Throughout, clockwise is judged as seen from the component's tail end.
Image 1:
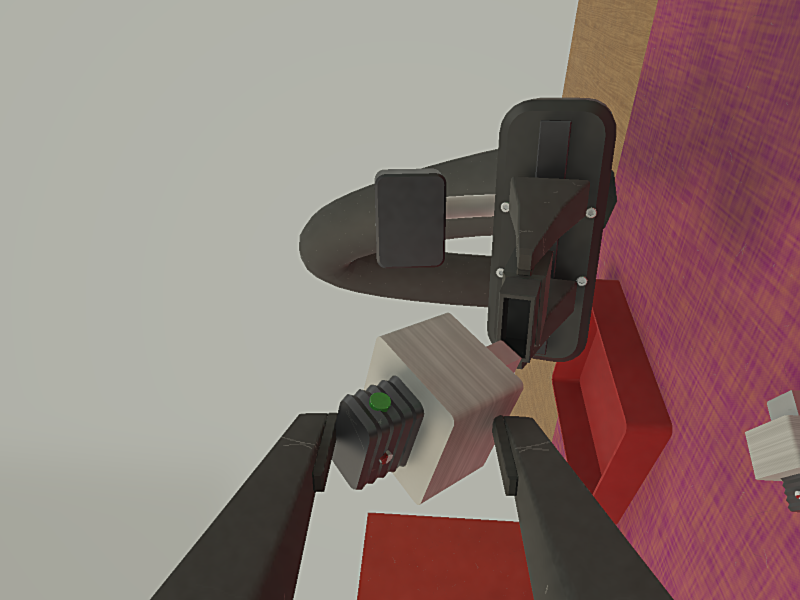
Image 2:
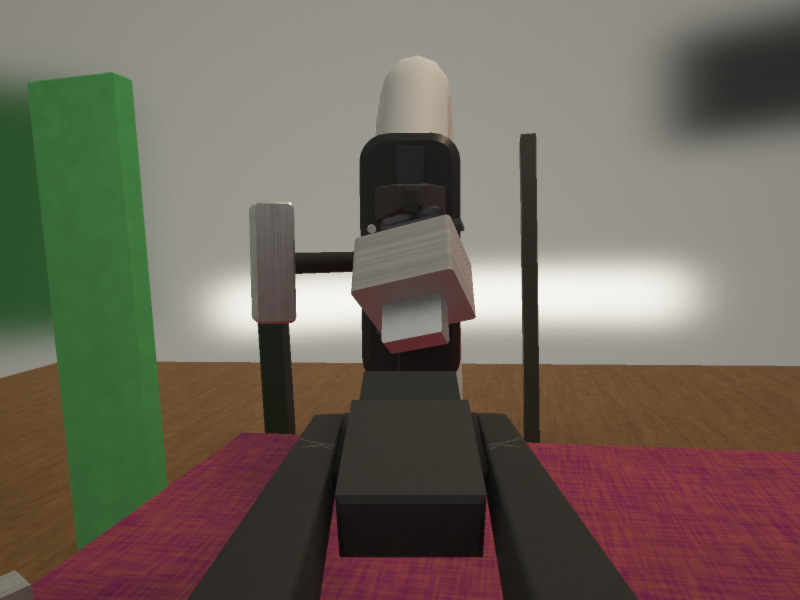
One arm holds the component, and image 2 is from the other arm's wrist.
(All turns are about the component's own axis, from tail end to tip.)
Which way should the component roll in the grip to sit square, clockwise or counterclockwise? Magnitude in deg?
20° counterclockwise
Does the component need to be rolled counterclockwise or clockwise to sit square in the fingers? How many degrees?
20° counterclockwise
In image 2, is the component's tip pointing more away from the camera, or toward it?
Toward
